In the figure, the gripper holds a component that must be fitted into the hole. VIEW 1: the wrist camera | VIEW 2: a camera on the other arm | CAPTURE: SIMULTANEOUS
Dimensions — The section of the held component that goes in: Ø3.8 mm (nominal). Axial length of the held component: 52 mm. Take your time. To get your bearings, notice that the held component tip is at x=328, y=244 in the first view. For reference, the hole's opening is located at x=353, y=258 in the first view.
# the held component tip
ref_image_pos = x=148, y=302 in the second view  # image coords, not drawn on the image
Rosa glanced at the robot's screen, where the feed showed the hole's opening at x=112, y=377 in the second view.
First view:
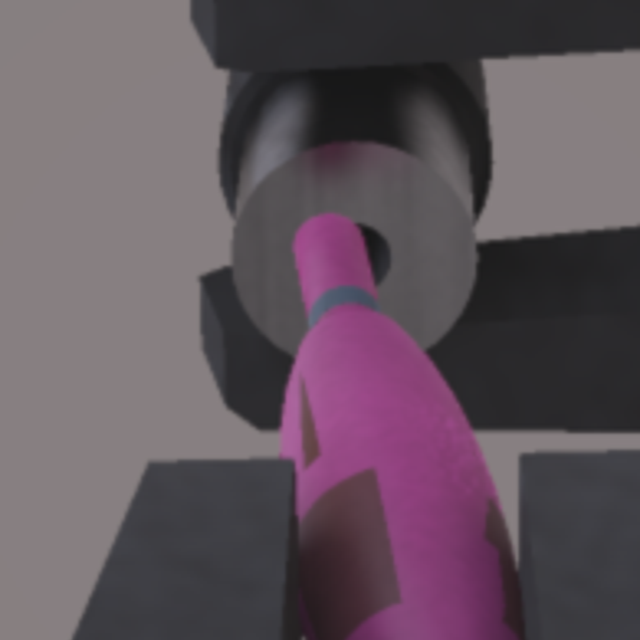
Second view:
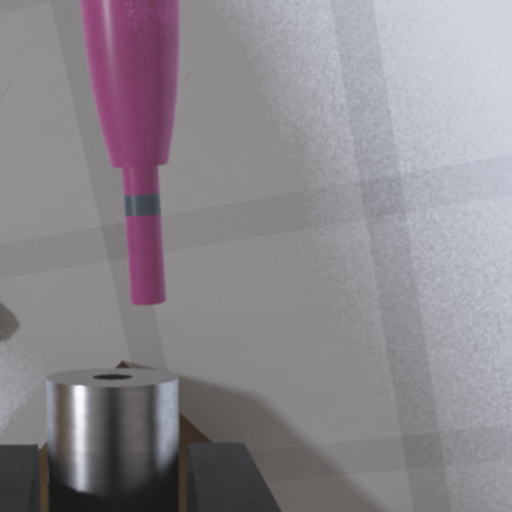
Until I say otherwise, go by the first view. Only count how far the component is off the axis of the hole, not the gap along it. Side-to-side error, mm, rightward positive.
-1.5 mm
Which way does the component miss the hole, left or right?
left
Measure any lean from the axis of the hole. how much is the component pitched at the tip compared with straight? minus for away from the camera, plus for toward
+3°
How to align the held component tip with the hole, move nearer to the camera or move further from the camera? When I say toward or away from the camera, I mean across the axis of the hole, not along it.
further
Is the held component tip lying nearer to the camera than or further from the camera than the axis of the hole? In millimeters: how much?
nearer, 3.9 mm
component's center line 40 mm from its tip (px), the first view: x=414, y=621
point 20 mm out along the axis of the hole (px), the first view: x=351, y=398
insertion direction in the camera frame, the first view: [0.01, -0.41, 0.91]
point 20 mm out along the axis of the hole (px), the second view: x=110, y=188
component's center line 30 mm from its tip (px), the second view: x=130, y=11
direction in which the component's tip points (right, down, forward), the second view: [0.07, 0.97, 0.23]
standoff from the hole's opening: 7.9 mm
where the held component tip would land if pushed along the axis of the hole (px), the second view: x=148, y=375
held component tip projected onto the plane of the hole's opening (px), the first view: x=330, y=194
